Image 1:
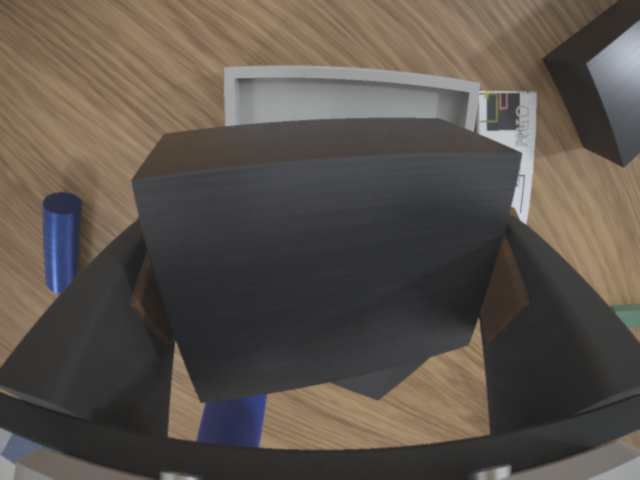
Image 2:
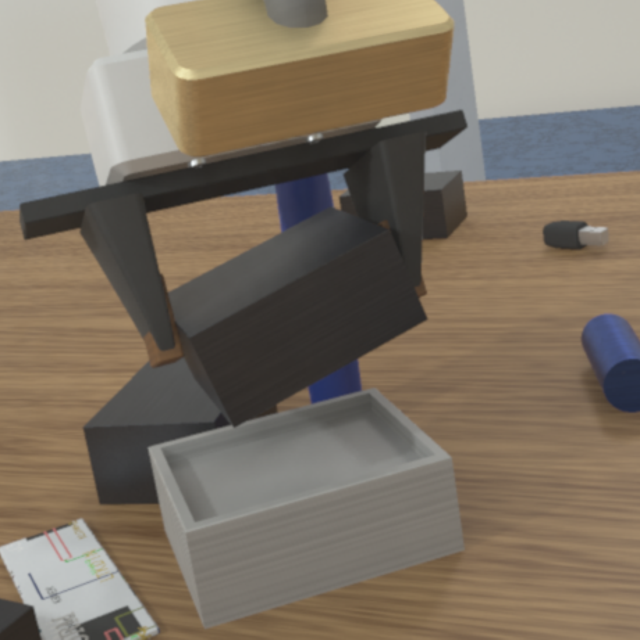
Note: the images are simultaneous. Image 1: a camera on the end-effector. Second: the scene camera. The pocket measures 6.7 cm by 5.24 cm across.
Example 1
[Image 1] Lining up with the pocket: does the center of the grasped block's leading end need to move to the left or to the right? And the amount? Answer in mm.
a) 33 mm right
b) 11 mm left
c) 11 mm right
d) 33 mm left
c
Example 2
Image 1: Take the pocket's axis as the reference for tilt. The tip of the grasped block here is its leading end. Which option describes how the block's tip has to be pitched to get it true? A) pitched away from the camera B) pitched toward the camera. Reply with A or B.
A
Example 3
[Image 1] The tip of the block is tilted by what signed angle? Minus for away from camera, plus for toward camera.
+3°
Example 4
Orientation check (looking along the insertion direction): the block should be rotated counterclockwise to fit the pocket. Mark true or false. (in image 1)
False
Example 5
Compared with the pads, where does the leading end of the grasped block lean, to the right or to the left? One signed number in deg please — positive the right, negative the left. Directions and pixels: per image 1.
-15
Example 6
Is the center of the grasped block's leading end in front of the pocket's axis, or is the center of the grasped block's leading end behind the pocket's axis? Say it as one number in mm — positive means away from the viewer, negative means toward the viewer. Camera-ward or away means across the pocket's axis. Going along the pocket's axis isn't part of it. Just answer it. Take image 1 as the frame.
2
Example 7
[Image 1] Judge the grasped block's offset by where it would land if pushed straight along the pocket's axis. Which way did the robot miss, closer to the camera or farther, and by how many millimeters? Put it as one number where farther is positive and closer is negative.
+2 mm
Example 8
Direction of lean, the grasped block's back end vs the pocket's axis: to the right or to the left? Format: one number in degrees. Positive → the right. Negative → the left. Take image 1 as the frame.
15
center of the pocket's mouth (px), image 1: [350, 169]
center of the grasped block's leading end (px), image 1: [313, 218]
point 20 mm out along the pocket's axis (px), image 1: [356, 193]
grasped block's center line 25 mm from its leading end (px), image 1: [348, 282]
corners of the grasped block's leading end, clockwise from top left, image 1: [164, 133], [438, 118], [416, 278], [199, 312]
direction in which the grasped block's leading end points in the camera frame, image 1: [-0.26, -0.48, 0.84]
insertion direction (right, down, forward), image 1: [0.00, -0.47, 0.88]
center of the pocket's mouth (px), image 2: [290, 451]
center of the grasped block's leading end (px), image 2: [306, 351]
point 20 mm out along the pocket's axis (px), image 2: [279, 386]
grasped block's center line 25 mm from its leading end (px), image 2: [270, 275]
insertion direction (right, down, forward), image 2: [0.16, 0.96, 0.23]
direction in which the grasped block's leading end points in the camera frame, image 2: [0.40, 0.88, 0.27]
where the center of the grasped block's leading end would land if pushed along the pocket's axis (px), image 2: [320, 437]
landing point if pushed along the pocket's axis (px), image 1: [315, 180]
